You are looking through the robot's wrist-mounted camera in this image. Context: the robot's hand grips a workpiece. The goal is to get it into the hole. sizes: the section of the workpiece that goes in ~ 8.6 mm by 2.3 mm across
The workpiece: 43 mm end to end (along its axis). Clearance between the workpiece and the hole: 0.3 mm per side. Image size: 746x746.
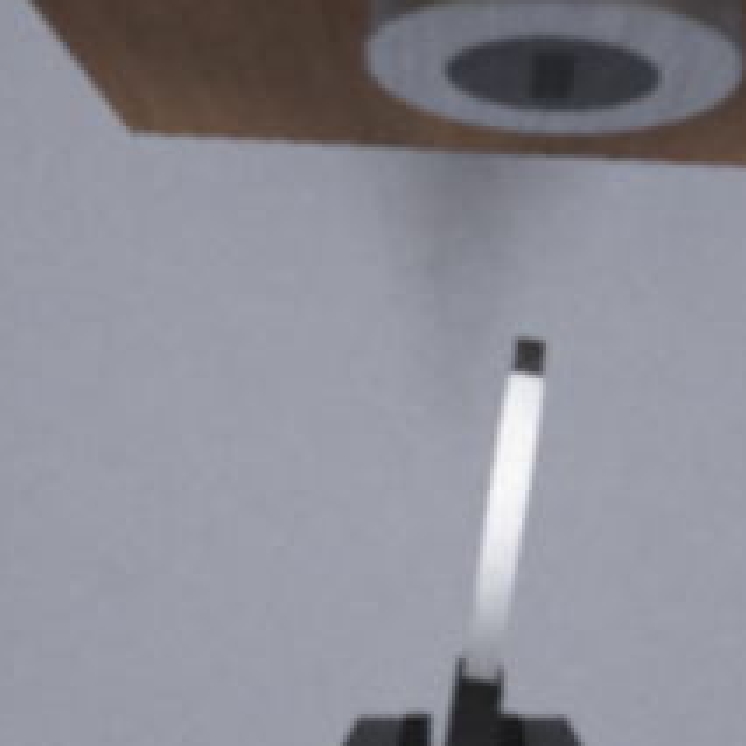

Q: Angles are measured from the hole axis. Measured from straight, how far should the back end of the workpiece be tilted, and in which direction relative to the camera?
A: 4°, toward the camera
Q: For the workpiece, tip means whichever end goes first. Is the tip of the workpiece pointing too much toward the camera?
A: Yes
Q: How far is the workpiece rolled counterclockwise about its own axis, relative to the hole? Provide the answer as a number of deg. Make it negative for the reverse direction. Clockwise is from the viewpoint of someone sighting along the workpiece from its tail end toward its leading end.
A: 0
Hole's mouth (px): (552, 76)
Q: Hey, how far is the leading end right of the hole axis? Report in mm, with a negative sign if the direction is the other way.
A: -0.8
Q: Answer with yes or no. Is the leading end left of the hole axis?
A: Yes
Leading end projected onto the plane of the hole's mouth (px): (539, 143)
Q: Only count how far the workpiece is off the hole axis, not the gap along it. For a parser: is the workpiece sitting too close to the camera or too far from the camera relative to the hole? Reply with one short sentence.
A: It is too far from the camera.
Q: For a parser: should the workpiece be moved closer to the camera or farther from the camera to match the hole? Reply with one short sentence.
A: It should be moved closer to the camera.
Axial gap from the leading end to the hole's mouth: 15.3 mm
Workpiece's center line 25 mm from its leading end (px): (475, 697)
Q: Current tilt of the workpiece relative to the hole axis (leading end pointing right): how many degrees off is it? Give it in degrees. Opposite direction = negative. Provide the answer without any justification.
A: 7
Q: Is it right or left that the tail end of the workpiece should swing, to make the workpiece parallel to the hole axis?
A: Right
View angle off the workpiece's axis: 85°
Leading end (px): (531, 340)
